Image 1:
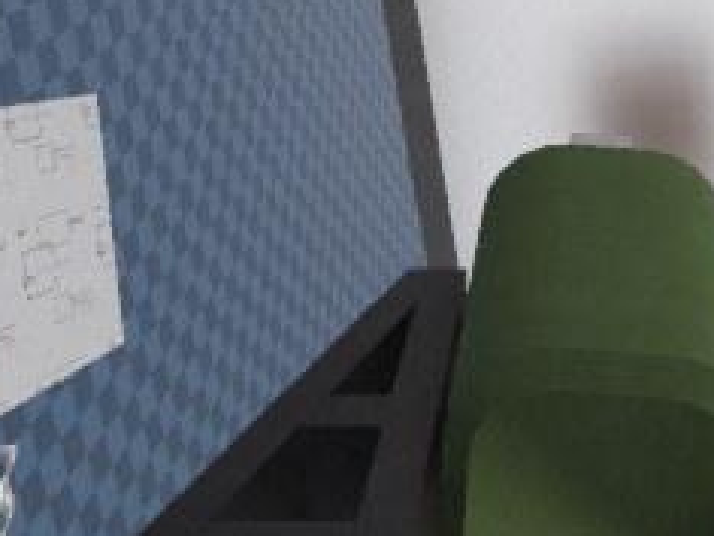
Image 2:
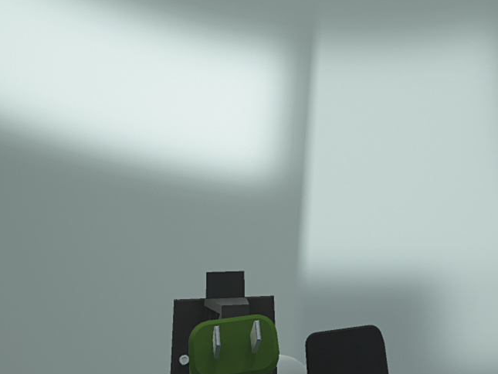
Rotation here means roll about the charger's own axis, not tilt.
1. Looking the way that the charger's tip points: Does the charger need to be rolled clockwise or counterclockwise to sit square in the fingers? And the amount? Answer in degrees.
Counterclockwise, 5°
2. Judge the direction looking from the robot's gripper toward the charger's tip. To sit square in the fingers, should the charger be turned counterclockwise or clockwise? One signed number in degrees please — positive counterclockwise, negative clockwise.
5
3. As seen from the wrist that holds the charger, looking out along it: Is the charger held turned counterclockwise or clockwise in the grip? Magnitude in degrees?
Clockwise, 5°
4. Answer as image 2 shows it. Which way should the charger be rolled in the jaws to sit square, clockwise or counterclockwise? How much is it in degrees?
Clockwise, 5°
